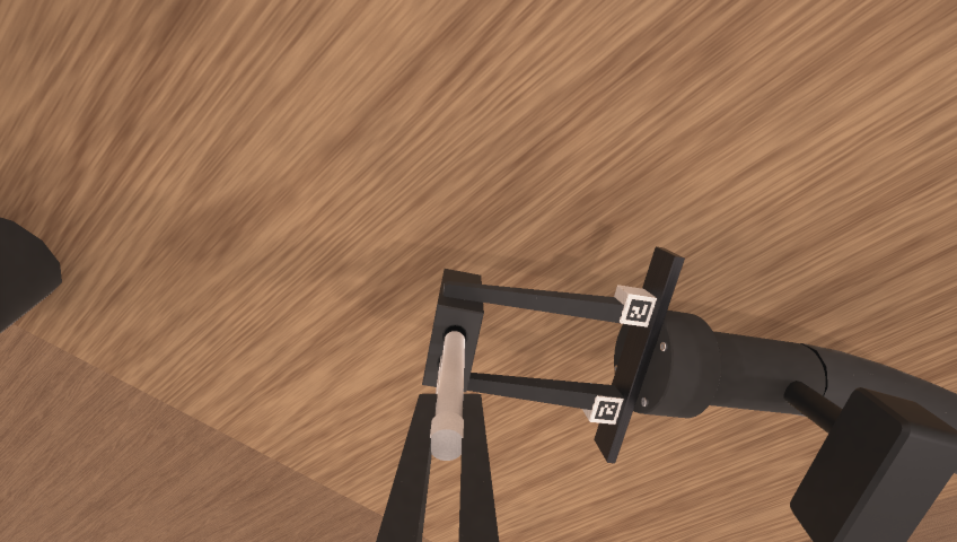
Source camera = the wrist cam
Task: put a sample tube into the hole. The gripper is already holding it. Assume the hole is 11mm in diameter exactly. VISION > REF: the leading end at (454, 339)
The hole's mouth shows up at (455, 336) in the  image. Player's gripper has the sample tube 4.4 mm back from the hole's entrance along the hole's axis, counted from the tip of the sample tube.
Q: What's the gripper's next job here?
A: It's lined up and straight, so slide it straight in.
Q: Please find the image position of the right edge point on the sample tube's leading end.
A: (463, 340)
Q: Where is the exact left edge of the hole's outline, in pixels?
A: (443, 335)
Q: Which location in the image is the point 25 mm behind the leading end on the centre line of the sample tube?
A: (452, 364)
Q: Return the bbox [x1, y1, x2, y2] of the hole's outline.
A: [443, 326, 466, 346]
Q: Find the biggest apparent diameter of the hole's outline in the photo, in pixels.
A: 22
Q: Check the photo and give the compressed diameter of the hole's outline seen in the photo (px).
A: 20
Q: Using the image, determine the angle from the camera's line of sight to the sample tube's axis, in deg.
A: 25.1
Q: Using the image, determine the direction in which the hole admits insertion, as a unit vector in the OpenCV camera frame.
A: [-0.02, -0.28, 0.96]
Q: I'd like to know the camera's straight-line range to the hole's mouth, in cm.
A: 22.4 cm
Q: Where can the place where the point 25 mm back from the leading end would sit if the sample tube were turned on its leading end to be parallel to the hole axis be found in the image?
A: (452, 364)
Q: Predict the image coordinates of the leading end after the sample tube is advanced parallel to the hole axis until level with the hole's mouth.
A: (455, 335)
